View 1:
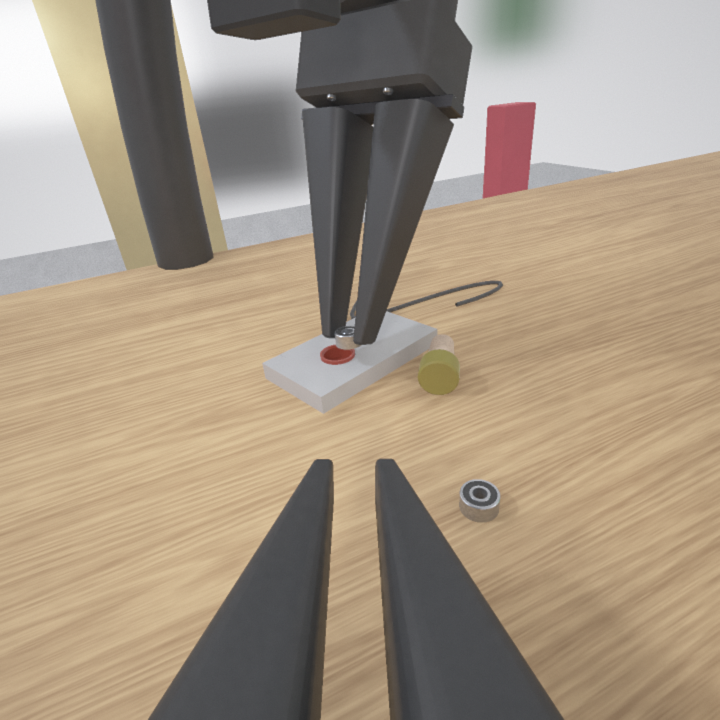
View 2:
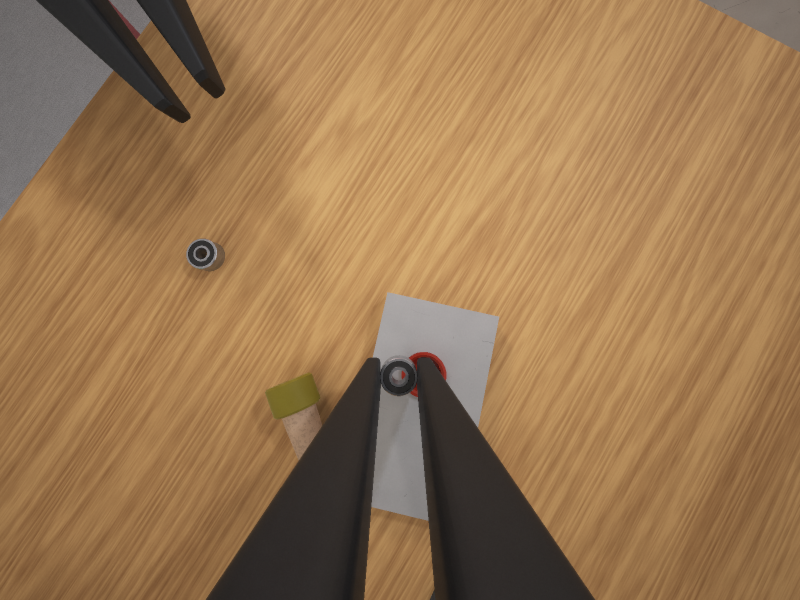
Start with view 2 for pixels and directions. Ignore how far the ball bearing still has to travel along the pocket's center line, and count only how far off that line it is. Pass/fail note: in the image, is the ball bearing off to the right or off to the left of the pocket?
Off to the left
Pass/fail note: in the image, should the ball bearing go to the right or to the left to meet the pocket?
To the right
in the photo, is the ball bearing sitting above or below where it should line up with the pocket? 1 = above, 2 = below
1
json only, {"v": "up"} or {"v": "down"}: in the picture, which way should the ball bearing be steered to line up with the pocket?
{"v": "down"}
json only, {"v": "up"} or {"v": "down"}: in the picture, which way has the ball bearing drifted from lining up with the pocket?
{"v": "up"}
